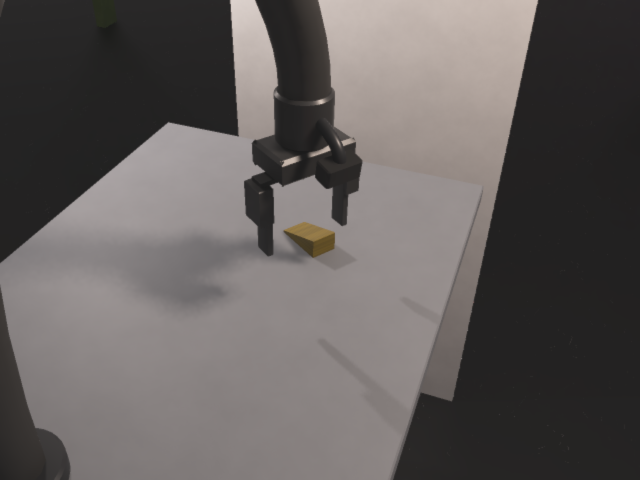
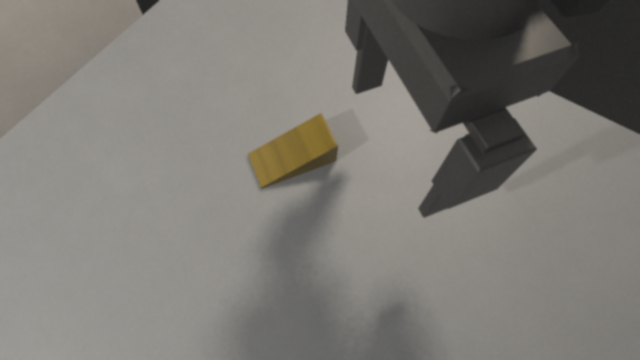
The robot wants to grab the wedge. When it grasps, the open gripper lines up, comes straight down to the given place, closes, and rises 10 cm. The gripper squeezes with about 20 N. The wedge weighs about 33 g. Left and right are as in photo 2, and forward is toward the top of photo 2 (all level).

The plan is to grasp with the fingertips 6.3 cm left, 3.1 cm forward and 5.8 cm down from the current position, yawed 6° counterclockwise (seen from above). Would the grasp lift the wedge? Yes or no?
Yes
